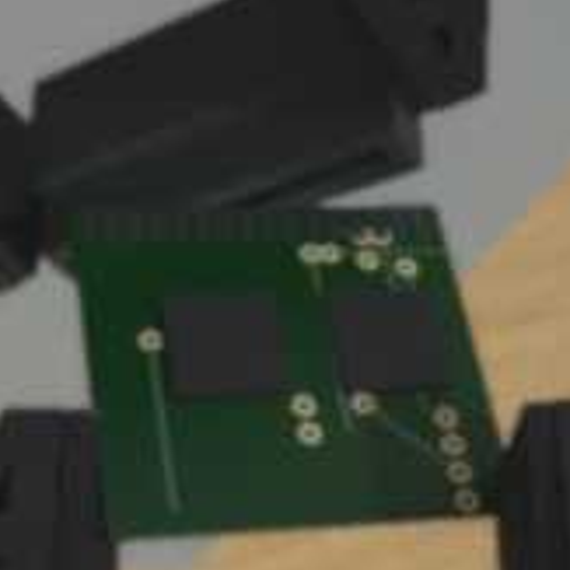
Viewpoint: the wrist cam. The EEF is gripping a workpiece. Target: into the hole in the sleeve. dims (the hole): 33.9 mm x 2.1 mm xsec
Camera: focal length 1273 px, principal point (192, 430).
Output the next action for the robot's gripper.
Tilt the workpiece's back end 9.1° to the left, pivoting on its leading end. Turn it 40.6° anticlockwise, as seen from its back end. Move the workpiece 3.3 mm to the left and 5.9 mm further from the camera. Then guide it straight in.
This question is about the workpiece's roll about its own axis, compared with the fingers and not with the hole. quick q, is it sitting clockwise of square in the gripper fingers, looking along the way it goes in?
yes
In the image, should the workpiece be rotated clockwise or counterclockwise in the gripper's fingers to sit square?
counterclockwise
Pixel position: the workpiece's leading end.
(256, 211)
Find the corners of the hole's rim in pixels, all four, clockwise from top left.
(70, 262), (380, 152), (390, 165), (82, 272)
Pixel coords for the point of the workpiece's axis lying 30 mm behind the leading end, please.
(316, 515)
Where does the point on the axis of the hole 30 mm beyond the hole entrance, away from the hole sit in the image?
(215, 507)
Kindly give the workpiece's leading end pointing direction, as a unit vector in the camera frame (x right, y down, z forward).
[-0.13, -0.88, 0.46]
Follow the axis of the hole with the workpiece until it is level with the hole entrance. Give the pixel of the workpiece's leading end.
(256, 177)
